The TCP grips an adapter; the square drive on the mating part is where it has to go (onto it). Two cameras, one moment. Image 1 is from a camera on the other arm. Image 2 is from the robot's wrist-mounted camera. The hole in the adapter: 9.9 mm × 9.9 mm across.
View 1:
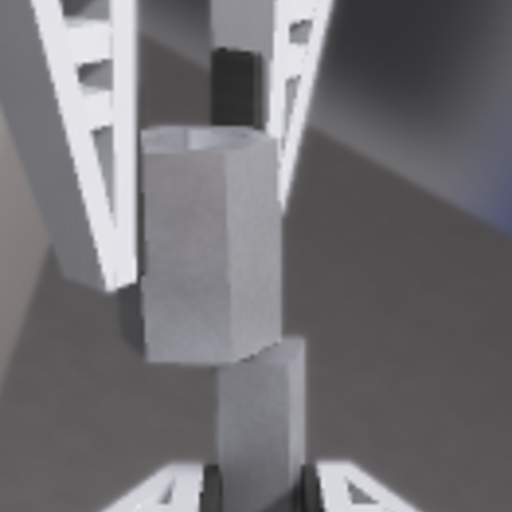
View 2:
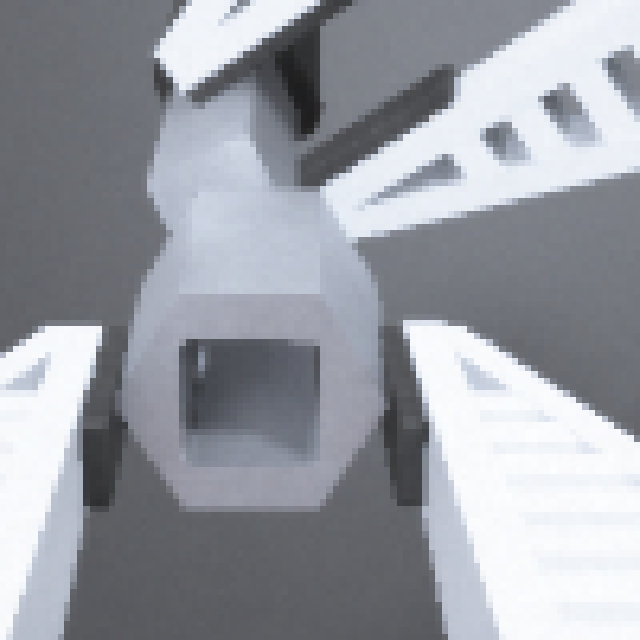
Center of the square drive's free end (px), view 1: [259, 348]
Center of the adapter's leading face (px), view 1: [201, 340]
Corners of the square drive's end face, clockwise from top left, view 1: [229, 333], [304, 336], [292, 365], [212, 361]
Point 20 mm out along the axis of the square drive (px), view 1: [255, 175]
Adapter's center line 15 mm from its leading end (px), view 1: [194, 213]
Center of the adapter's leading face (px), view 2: [259, 283]
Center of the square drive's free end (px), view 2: [220, 208]
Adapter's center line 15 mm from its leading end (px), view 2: [253, 357]
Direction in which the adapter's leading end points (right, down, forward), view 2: [0.05, -0.42, 0.90]
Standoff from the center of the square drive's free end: 1 mm
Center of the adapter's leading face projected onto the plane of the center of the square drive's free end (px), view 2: [260, 280]
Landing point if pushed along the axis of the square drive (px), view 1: [201, 346]
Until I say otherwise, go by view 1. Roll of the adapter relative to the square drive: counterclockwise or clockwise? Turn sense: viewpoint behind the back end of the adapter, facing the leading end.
Clockwise
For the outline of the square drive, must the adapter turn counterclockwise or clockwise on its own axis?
Counterclockwise
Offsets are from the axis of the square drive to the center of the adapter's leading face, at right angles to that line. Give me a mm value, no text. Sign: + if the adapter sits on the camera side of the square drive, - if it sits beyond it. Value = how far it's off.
-1
